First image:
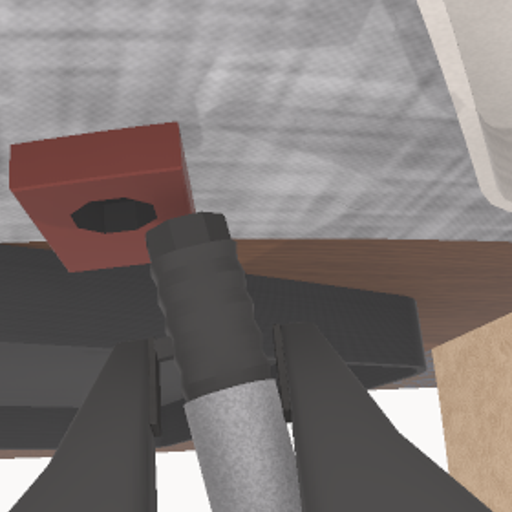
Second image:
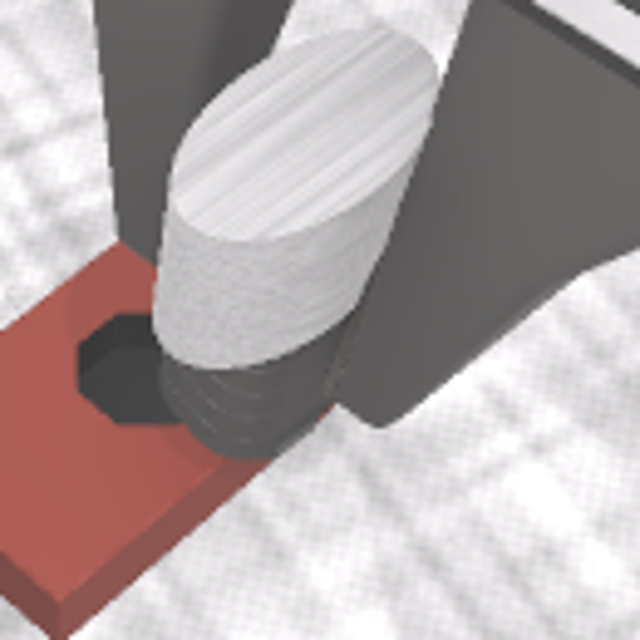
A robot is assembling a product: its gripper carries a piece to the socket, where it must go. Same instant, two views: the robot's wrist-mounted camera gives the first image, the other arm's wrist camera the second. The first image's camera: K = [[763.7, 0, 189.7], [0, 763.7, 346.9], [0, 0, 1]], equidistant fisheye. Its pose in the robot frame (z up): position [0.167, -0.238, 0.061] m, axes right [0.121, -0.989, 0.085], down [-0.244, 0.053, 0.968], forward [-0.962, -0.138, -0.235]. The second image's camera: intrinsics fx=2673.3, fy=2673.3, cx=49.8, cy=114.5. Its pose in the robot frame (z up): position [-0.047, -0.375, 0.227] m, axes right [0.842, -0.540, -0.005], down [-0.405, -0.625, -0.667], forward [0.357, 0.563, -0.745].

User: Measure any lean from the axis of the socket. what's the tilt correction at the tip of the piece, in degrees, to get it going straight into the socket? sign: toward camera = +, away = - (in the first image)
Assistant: -6°
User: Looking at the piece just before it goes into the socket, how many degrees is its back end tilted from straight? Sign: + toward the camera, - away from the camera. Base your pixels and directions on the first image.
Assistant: -6°
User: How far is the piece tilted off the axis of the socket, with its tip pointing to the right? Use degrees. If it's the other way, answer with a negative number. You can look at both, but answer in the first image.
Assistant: -10
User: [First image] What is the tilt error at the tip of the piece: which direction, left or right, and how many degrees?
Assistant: Left, 10°
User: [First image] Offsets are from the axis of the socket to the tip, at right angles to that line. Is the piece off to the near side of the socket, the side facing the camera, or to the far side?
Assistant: near
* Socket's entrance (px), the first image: (114, 216)
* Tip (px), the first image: (183, 227)
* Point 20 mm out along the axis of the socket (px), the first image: (121, 329)
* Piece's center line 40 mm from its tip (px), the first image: (247, 465)
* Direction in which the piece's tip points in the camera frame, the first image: [-0.25, -0.96, 0.13]
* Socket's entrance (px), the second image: (146, 368)
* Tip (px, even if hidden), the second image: (248, 399)
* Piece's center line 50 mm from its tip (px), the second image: (304, 144)
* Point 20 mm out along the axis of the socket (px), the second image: (151, 243)
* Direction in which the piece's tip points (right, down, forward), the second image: [-0.03, 0.51, 0.86]
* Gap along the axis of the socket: 4.3 mm
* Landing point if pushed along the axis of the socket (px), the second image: (246, 424)
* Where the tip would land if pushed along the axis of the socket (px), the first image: (181, 203)
